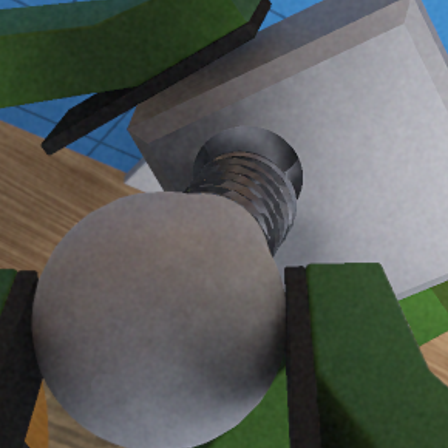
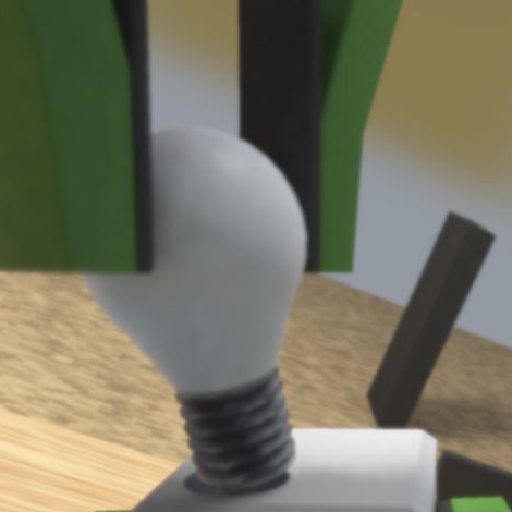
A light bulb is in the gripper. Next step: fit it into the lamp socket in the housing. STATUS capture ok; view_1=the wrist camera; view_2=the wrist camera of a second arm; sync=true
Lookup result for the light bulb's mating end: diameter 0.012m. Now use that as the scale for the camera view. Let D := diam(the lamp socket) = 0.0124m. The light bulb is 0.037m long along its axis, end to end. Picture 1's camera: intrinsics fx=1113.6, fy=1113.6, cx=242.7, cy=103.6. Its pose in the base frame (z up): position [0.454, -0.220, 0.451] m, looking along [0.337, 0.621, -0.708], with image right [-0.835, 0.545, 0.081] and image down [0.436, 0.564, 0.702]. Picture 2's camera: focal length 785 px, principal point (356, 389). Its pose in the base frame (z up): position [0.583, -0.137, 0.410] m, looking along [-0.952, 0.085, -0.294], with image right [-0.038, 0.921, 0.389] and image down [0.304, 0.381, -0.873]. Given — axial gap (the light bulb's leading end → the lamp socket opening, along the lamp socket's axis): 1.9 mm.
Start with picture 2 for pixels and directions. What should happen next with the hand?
Swing the light bulb's back end 9.6 deg to the right and 10.1 deg further from the camera, pivoting on its leading end. Move the light bulb 1.3 mm to the left and 1.1 mm further from the camera. Then slide it straight in.
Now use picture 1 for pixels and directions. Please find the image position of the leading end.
(247, 197)
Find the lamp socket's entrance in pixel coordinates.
(247, 177)
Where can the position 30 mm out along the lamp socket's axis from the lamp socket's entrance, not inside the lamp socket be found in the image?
(226, 323)
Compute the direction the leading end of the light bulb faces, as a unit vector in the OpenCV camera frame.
[0.30, -0.34, 0.89]
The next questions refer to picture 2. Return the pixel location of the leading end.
(247, 464)
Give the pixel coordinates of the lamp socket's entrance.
(237, 478)
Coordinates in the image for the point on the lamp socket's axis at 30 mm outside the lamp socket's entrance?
(223, 215)
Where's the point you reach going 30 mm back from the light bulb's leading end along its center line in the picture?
(184, 205)
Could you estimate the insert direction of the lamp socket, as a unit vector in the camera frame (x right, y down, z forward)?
[0.02, 0.98, 0.21]
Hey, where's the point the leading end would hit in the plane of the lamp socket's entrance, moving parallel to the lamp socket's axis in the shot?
(248, 480)
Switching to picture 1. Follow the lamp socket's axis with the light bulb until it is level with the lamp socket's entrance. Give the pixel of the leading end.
(248, 190)
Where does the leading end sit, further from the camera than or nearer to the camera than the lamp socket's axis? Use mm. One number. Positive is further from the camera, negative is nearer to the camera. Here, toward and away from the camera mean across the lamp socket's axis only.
+1.6
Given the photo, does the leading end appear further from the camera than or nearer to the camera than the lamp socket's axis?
Further
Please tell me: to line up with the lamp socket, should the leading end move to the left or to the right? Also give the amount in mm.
Left, 0.3 mm
